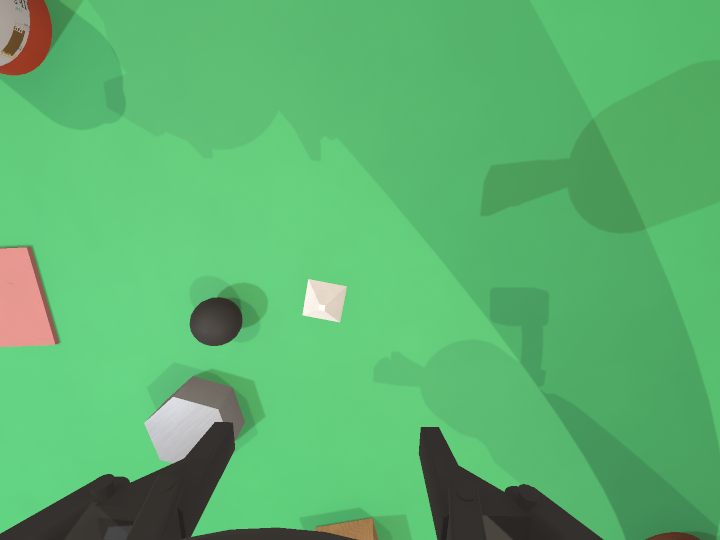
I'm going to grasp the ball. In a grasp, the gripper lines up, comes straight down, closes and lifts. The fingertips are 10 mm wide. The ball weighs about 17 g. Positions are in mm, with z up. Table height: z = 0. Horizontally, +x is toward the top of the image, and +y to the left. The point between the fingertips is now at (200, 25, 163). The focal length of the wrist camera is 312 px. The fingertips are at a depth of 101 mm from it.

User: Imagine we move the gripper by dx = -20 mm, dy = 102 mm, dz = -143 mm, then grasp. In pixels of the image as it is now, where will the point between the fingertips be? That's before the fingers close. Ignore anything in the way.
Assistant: (218, 322)

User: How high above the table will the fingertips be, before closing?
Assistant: 20 mm

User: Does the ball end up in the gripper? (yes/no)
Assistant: yes
